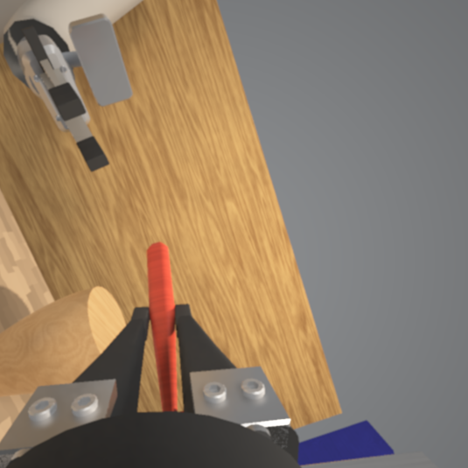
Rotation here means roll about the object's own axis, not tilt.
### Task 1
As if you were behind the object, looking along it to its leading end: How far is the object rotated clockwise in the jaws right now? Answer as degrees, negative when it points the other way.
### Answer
-16
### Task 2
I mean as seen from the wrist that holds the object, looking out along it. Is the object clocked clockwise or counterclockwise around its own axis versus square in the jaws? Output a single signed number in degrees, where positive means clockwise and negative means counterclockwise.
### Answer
-16
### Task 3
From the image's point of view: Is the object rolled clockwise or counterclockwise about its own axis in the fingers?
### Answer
Counterclockwise
